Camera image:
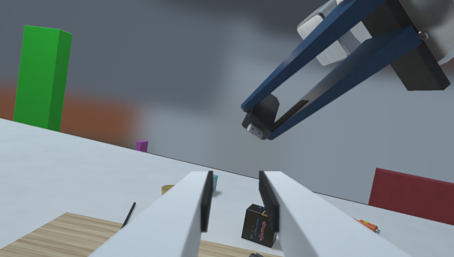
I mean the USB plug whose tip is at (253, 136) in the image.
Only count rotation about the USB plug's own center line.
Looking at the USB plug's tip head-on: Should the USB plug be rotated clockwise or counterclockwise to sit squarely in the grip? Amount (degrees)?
17° clockwise
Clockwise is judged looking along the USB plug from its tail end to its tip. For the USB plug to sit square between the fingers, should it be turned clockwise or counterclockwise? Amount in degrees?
17° counterclockwise
